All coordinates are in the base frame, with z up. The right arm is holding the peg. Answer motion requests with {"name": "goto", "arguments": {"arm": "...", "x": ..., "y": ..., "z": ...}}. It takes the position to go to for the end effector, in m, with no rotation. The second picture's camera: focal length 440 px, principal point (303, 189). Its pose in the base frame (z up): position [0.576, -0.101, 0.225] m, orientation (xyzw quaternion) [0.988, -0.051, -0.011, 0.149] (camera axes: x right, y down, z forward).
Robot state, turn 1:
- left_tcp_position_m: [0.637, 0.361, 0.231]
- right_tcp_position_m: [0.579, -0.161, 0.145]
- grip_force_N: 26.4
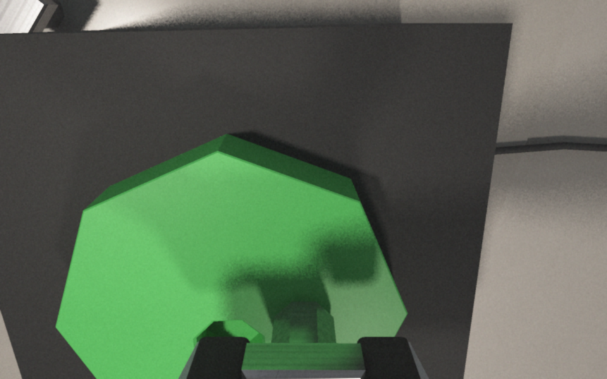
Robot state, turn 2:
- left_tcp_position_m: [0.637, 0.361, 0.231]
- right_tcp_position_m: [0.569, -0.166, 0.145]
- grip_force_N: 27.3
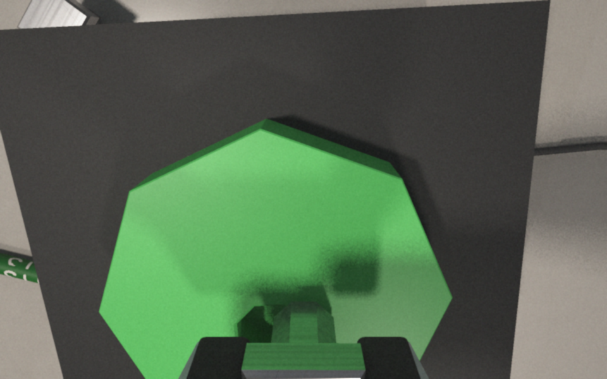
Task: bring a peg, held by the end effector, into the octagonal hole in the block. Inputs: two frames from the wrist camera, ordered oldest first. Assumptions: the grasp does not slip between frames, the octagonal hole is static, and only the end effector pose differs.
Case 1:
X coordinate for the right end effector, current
0.569
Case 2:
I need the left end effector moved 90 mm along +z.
{"name": "goto", "arguments": {"arm": "left", "x": 0.637, "y": 0.361, "z": 0.321}}
